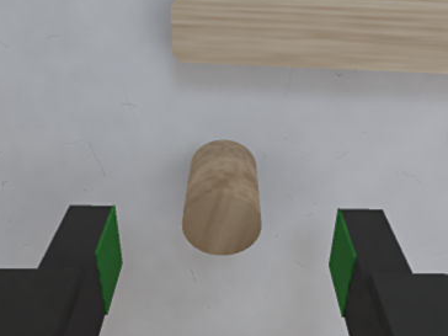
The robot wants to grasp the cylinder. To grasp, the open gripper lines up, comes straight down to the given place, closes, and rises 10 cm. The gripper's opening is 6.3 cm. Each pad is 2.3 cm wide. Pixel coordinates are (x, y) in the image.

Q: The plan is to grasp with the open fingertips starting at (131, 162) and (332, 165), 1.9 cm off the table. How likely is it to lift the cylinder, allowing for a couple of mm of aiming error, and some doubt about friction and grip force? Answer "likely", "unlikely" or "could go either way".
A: could go either way
